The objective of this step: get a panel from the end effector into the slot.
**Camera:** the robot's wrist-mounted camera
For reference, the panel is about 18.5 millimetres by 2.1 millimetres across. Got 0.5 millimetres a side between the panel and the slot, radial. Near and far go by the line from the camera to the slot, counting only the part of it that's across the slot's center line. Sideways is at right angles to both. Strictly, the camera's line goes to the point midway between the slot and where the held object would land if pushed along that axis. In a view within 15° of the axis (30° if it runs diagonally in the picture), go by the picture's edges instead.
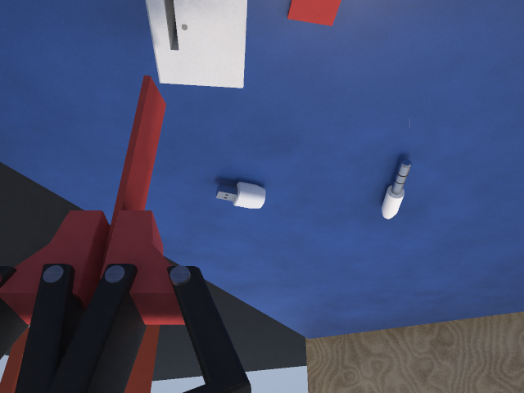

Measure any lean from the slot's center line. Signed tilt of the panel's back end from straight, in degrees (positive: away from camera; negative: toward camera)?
+21°
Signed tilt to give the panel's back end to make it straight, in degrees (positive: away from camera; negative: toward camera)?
-21°
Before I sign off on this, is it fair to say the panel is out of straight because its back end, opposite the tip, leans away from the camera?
Yes
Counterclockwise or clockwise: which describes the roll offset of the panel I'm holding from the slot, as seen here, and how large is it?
Counterclockwise, 4°.
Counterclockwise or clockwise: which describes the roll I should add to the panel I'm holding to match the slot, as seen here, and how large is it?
Clockwise, 4°.
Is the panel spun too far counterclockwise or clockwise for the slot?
Counterclockwise
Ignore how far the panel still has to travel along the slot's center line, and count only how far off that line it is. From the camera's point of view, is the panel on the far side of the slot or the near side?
The far side
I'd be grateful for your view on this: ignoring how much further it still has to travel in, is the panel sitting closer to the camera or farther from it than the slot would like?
farther
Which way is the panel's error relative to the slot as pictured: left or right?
Left
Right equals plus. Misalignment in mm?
-0.8 mm
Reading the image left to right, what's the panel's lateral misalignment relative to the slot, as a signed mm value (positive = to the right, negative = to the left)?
-0.8 mm
